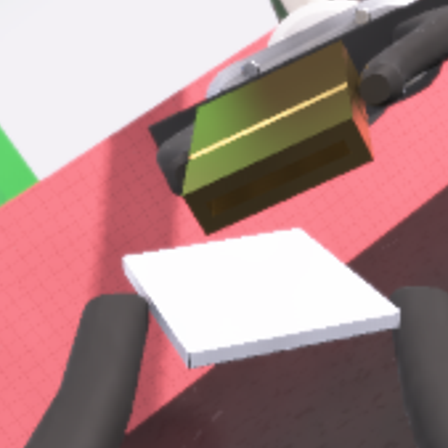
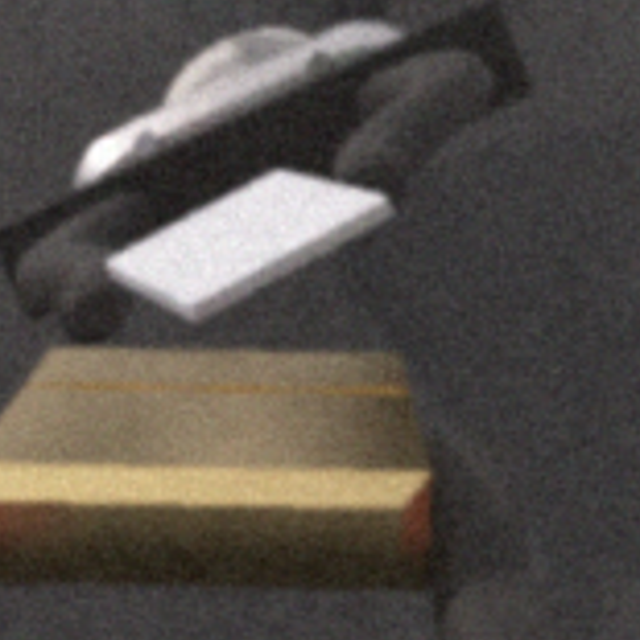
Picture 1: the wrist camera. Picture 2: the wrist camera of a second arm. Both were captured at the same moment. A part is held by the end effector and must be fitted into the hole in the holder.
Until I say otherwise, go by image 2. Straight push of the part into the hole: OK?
Not yet. Tilt the part's tail end 22° right, pivoting on its leading end. Twist it 26° counterclockwise, as seen from its tail end. Shift the part 5.5 mm left and 7.5 mm toward the bottom of the picture. Then slide it straight in.

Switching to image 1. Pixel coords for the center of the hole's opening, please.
(277, 178)

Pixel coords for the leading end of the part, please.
(213, 249)

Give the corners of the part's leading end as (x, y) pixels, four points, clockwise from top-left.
(122, 256), (298, 228), (299, 242), (123, 271)

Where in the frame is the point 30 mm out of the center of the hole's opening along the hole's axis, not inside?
(276, 271)

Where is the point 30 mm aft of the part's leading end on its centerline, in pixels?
(291, 332)

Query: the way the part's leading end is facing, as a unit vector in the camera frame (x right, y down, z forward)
[-0.38, -0.28, 0.88]

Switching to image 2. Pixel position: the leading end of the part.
(292, 259)

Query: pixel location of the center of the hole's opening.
(225, 397)

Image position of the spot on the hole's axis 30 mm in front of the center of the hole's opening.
(239, 332)

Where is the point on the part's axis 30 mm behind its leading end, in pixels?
(201, 225)

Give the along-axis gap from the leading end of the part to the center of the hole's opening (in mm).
31.6 mm

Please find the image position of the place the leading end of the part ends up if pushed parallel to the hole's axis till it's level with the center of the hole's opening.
(289, 312)

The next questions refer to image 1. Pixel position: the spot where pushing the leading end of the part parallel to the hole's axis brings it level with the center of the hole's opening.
(224, 153)
